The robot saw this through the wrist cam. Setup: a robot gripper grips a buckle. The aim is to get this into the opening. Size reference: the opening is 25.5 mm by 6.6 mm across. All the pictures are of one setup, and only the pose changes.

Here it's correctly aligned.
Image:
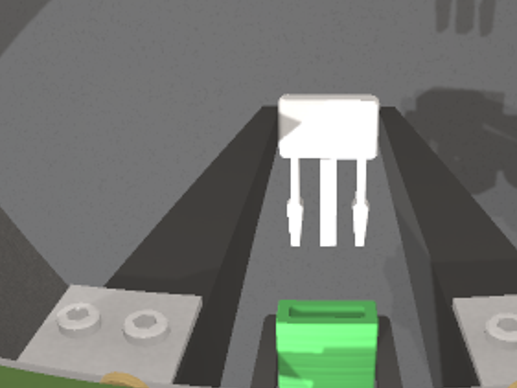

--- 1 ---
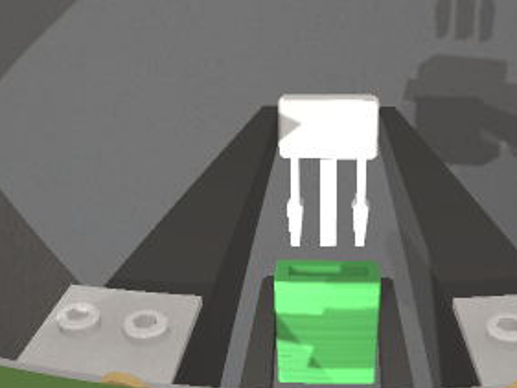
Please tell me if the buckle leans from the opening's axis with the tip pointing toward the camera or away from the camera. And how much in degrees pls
0°
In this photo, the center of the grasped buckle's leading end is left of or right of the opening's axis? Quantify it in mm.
0 mm
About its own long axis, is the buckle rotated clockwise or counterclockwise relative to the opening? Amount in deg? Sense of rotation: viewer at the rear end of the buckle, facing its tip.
0°
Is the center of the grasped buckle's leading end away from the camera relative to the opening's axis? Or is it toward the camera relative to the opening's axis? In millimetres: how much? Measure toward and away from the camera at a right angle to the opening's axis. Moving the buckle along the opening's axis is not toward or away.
0 mm
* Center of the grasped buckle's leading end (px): (327, 242)
